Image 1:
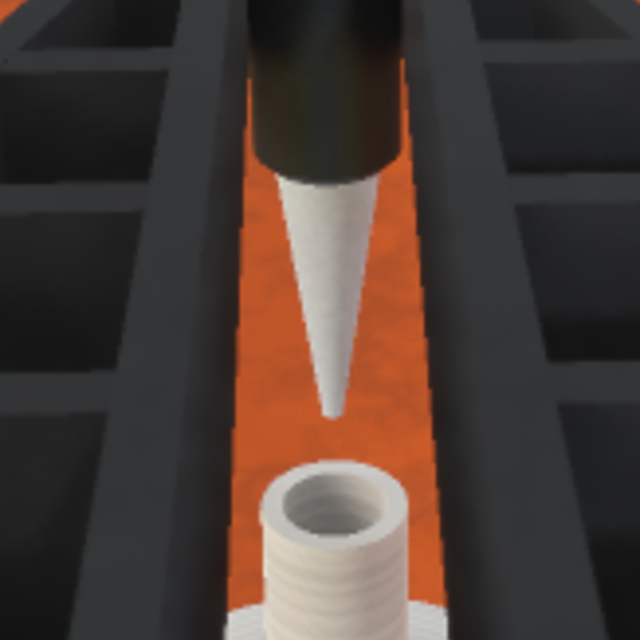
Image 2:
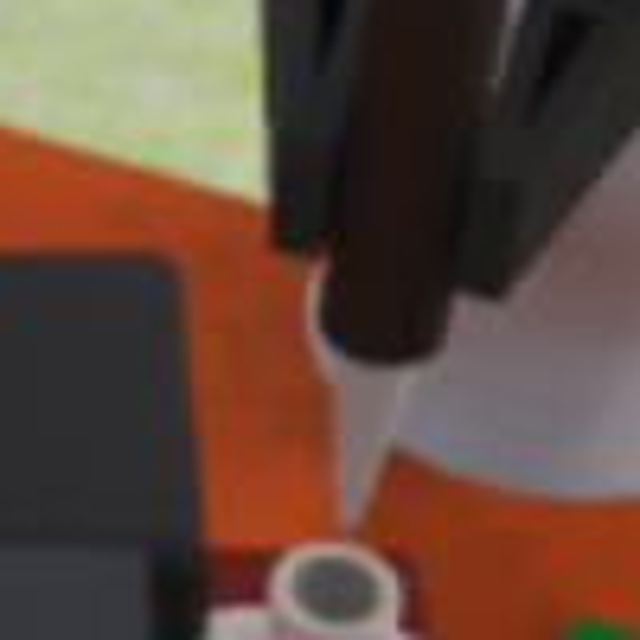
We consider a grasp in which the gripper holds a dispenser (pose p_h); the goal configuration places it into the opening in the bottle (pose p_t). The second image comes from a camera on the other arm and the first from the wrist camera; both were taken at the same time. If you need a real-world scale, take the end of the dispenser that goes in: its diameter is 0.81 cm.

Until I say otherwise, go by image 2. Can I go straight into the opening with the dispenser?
Yes. It's lined up and straight, so guide it straight in.
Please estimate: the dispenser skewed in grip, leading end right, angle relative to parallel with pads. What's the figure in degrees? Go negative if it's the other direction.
0.0
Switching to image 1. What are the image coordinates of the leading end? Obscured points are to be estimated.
[332, 411]
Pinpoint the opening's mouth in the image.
[334, 503]
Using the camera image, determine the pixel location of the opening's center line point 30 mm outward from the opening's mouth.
[328, 176]
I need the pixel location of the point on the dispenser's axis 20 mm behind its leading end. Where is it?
[328, 189]
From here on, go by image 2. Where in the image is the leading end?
[347, 522]
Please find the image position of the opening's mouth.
[336, 589]
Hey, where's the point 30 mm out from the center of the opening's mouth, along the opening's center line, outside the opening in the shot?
[377, 346]
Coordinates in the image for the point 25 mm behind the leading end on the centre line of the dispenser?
[383, 313]
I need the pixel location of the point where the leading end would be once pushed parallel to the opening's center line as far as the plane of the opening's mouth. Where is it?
[336, 590]
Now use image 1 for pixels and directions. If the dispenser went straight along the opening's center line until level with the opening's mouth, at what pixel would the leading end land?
[334, 503]
